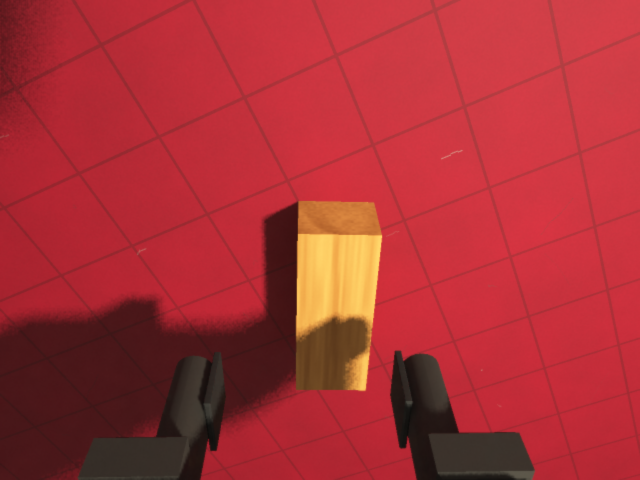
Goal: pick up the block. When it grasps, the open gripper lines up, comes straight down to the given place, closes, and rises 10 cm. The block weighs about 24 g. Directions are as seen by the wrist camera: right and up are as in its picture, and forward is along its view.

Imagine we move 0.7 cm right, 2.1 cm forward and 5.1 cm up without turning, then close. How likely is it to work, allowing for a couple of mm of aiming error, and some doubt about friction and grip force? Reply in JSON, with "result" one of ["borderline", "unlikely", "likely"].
{"result": "likely"}
